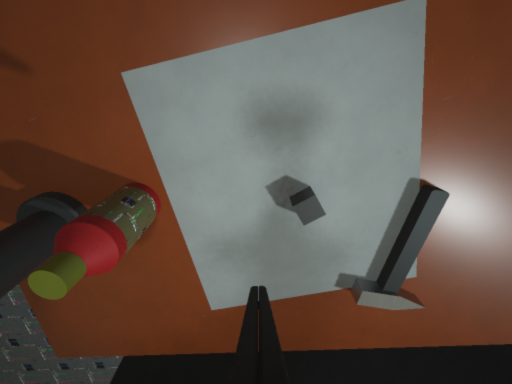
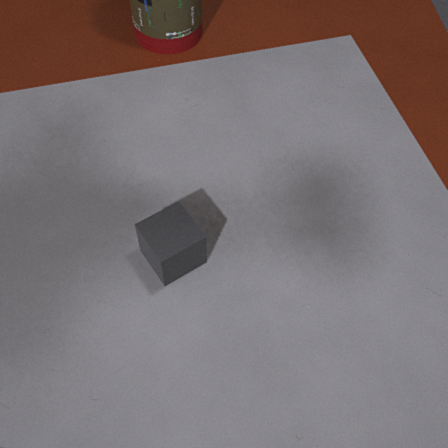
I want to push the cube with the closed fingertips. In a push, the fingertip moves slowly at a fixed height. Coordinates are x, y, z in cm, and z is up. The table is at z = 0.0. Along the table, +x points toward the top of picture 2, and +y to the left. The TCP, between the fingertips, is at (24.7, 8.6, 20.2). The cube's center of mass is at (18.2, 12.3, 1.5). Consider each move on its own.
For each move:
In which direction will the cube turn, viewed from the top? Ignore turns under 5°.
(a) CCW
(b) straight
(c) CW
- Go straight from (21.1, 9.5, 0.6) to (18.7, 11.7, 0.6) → b
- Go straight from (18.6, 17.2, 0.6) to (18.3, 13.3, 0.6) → c
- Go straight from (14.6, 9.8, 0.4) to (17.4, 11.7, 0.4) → b
